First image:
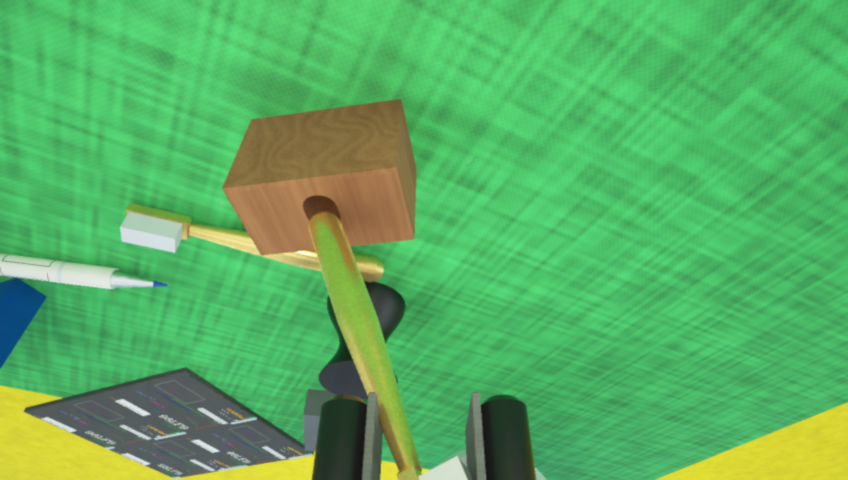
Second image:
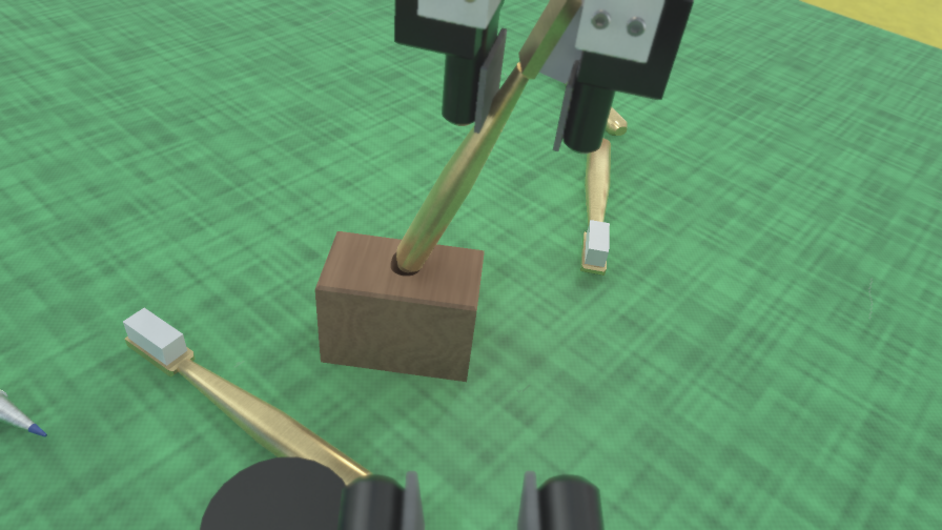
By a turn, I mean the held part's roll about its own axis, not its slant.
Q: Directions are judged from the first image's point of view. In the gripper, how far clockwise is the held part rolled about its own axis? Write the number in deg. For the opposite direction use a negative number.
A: -18
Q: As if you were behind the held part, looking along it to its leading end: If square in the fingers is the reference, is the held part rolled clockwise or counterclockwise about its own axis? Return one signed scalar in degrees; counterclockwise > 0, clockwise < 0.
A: 18
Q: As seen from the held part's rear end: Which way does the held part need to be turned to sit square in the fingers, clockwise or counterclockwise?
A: Clockwise
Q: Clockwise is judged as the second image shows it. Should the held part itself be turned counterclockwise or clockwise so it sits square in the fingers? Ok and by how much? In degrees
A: 18 deg clockwise
